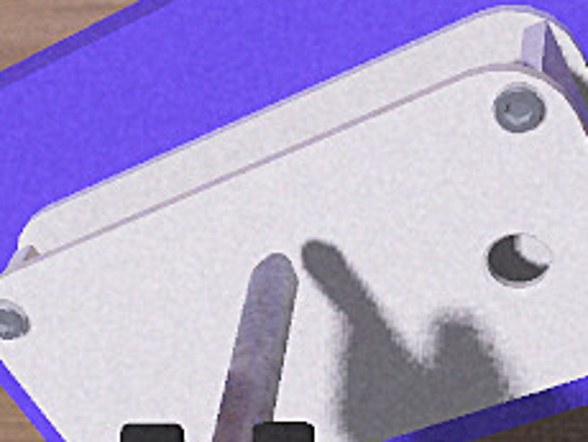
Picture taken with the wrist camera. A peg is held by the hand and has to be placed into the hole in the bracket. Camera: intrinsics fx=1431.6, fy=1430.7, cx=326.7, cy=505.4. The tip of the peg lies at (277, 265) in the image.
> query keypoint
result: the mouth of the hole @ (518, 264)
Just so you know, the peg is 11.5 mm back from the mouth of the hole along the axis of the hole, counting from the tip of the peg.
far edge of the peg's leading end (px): (275, 277)
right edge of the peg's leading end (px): (291, 267)
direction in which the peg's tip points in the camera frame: [0.09, -0.67, 0.73]
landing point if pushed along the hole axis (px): (294, 214)
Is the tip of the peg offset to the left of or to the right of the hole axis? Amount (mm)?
28.5 mm left
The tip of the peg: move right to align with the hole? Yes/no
yes
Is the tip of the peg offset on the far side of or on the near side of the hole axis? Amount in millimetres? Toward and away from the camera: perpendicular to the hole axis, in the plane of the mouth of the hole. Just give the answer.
0.2 mm to the near side
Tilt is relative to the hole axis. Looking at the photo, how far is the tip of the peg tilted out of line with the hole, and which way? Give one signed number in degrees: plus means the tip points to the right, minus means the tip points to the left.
-4°
